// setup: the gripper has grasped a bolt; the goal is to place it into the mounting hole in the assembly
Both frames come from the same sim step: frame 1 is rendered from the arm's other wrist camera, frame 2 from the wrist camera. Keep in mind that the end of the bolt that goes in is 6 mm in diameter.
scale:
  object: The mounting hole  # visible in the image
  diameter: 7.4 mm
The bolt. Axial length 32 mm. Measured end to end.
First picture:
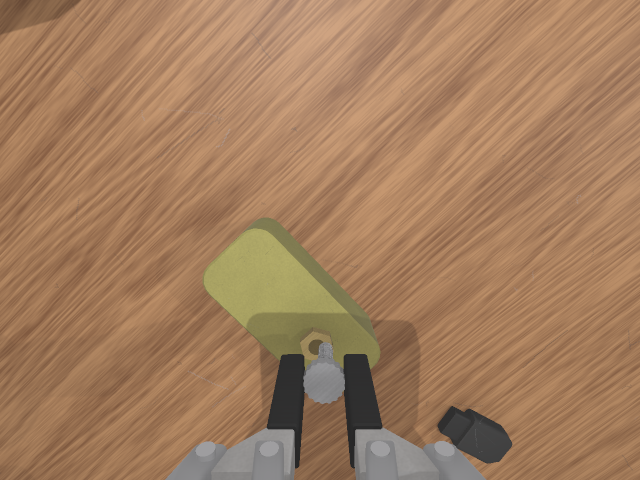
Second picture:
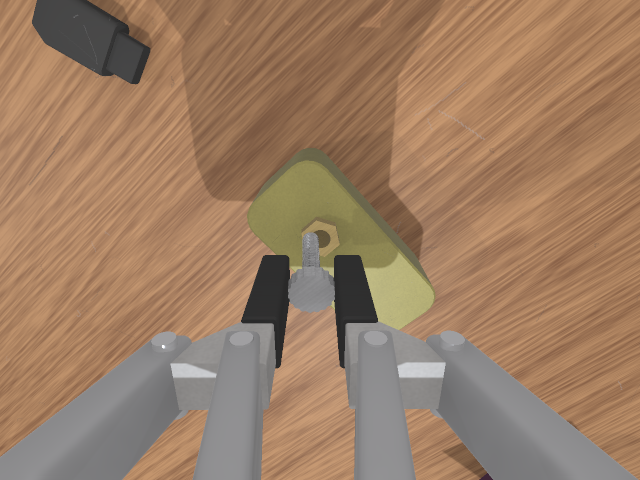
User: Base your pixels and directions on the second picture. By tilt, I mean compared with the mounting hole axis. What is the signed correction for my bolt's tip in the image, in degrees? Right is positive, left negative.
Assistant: 2.9°
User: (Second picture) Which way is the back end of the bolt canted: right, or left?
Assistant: It's canted right.
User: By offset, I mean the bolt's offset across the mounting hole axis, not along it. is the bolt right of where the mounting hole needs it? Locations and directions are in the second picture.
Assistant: no
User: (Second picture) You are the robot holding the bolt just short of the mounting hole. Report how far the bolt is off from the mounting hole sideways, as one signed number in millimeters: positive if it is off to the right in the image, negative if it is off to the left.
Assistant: -4 mm
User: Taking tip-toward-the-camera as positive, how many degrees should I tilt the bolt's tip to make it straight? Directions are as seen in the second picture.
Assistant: -8.6 degrees
